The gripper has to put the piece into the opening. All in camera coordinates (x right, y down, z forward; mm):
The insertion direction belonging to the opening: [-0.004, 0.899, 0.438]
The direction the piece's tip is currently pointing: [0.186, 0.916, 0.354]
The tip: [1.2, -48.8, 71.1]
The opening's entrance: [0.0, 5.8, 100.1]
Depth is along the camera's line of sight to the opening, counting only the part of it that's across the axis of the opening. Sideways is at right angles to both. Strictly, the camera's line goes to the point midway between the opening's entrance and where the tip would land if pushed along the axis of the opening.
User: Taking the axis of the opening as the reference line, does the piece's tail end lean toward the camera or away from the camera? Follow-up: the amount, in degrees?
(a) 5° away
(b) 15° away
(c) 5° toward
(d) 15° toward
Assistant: a
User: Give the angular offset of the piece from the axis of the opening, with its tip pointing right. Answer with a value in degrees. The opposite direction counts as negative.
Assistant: 11
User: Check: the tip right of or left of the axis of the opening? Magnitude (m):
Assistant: right, 0.0010 m
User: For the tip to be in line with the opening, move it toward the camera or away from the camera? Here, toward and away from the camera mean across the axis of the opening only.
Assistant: away
